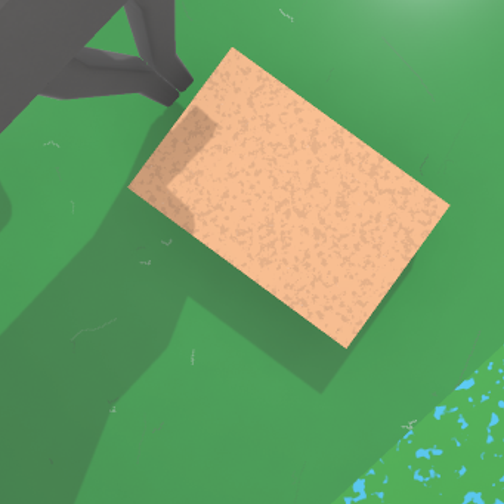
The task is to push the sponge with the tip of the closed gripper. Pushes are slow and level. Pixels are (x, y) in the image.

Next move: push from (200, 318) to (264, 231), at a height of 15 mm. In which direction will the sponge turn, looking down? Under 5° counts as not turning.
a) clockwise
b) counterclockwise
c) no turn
c
